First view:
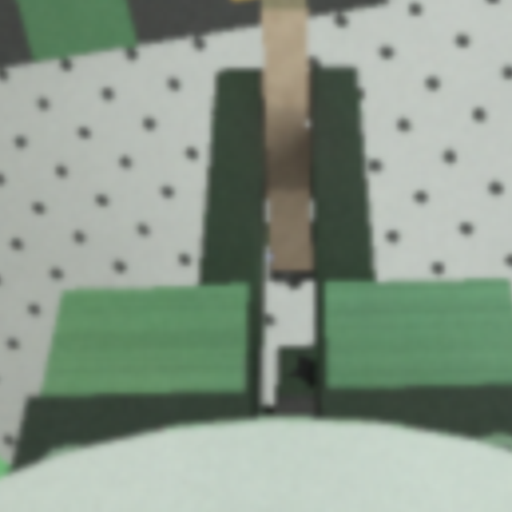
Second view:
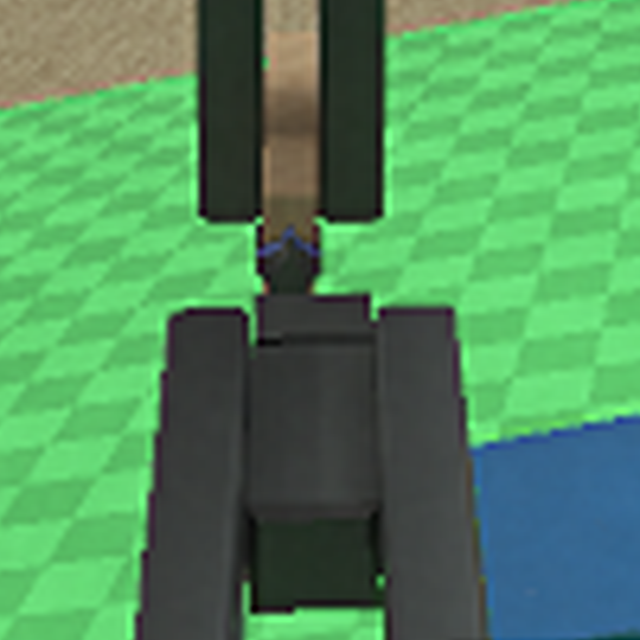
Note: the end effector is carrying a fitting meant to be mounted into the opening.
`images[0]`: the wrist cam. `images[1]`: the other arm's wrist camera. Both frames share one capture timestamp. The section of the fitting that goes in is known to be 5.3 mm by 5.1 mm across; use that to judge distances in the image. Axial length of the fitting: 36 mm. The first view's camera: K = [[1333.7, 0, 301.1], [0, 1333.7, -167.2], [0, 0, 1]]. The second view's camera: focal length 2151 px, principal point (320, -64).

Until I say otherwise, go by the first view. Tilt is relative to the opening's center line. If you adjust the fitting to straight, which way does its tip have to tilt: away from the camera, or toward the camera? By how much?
Away from the camera, 3.2 degrees

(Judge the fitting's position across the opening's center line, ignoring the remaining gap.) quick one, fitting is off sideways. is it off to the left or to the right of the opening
to the left

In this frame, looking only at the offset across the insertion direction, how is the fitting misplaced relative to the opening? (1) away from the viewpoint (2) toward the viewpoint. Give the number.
1

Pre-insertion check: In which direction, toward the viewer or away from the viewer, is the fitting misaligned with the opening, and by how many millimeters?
Away from the viewer, 2 mm
